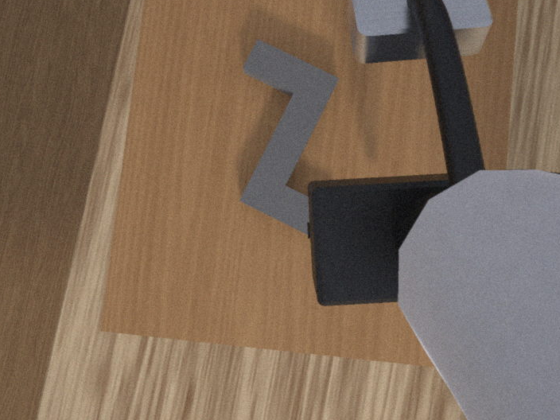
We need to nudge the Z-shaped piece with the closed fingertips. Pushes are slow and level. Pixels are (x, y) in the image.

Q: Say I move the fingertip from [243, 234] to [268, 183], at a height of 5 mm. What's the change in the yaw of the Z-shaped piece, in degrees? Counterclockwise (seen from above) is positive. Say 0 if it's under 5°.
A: 0
